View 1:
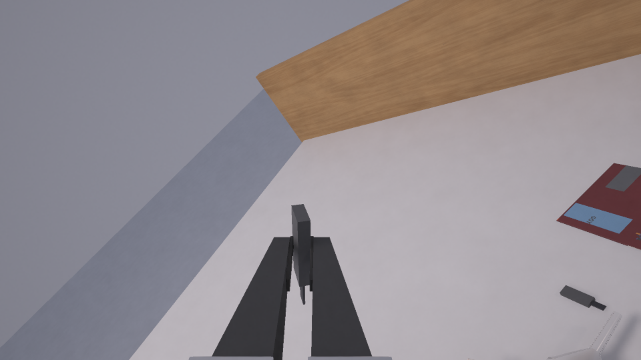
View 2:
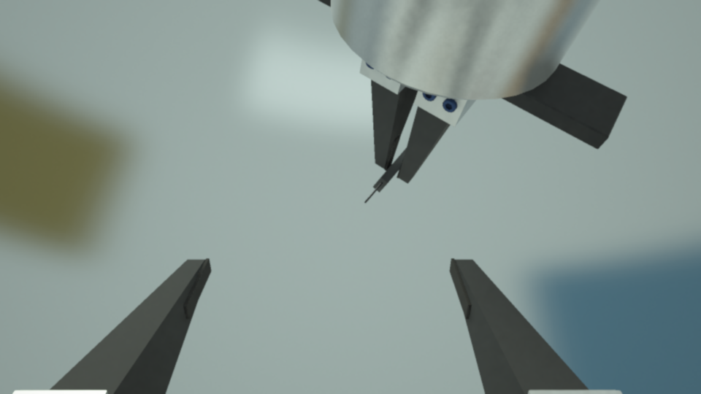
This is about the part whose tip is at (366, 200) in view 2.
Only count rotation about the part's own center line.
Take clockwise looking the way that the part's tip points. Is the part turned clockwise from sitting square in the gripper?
no
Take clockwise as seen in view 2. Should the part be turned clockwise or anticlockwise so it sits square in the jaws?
anticlockwise
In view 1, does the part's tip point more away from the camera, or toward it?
away
